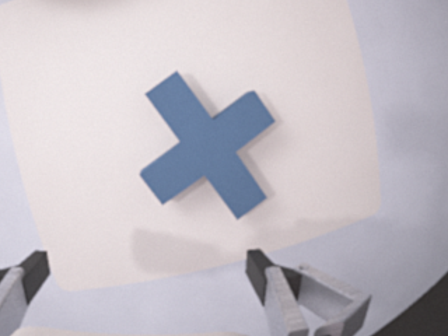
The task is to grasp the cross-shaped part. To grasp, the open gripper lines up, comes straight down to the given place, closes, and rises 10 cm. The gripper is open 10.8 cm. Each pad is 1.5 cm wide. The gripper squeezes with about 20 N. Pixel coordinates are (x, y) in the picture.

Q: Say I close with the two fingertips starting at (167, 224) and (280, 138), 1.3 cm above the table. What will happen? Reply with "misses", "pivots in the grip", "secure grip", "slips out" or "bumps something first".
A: secure grip
